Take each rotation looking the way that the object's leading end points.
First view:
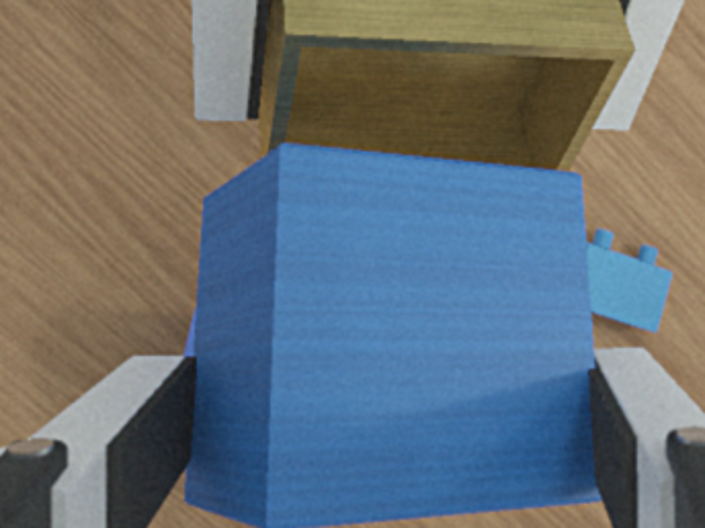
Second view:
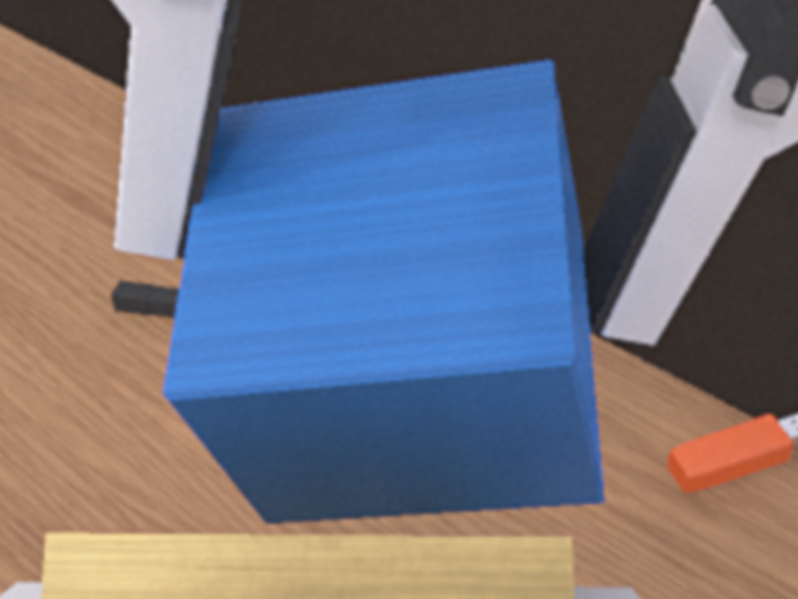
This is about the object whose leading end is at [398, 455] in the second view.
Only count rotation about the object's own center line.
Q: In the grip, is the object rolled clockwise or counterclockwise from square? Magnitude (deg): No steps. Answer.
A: Clockwise, 28.0 deg
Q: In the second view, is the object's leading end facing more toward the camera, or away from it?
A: Toward
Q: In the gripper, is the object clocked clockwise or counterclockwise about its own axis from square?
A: Clockwise
